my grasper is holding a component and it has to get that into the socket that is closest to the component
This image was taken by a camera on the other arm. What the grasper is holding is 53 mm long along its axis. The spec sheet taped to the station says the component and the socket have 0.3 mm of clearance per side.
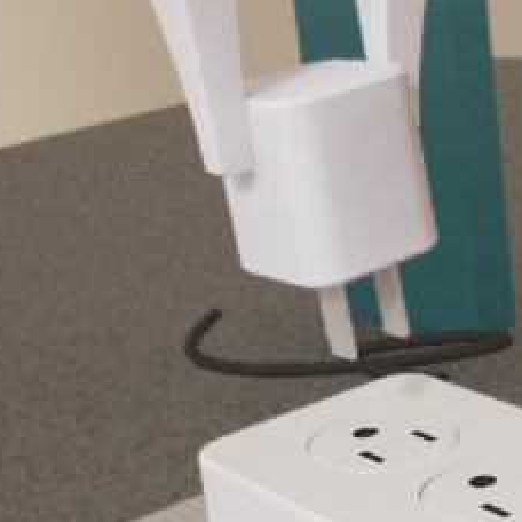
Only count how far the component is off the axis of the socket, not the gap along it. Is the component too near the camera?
No

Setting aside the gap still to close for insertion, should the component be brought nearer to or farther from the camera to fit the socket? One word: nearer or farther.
nearer

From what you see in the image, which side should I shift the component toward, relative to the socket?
The right

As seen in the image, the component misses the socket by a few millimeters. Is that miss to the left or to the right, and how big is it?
To the left, 2.9 mm

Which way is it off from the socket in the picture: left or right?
Left

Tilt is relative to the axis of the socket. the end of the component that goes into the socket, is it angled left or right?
right

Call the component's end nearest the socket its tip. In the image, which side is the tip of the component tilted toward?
Right

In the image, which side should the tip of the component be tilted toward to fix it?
Left
